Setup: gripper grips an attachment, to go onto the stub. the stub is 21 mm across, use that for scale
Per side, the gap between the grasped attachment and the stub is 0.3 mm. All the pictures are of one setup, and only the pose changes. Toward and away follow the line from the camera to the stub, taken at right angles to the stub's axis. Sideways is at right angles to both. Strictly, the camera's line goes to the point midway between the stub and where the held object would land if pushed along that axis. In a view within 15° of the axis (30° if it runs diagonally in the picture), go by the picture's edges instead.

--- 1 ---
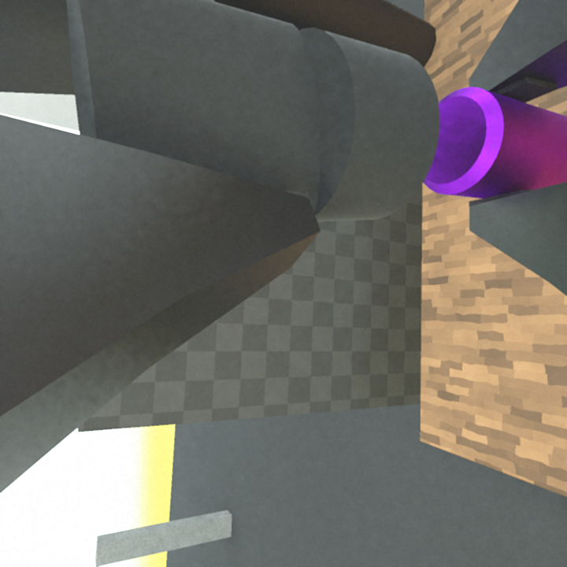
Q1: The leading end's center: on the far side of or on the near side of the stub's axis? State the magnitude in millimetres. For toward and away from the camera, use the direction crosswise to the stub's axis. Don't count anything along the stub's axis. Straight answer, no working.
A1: Far side, 4.3 mm
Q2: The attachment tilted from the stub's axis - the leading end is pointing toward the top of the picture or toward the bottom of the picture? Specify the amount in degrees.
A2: Up, 3 deg
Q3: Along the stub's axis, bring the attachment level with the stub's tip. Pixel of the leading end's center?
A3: [428, 151]

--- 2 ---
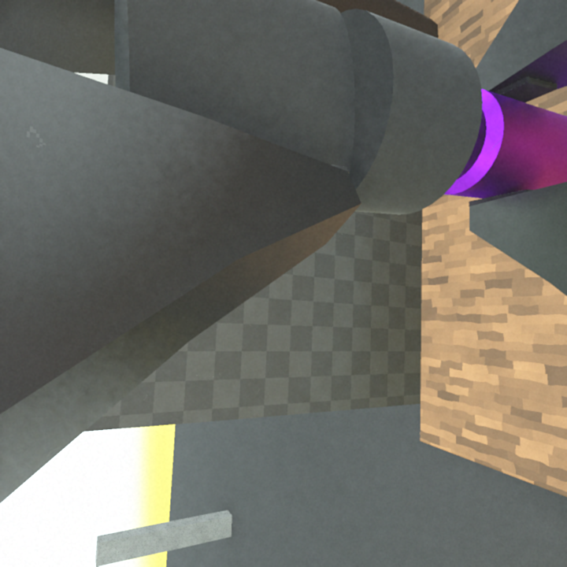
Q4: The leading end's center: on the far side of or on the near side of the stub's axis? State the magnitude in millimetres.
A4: 0.0 mm
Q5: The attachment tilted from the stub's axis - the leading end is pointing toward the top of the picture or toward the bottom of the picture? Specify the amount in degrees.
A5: 0 deg
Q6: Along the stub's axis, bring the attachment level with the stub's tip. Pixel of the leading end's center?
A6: [447, 141]
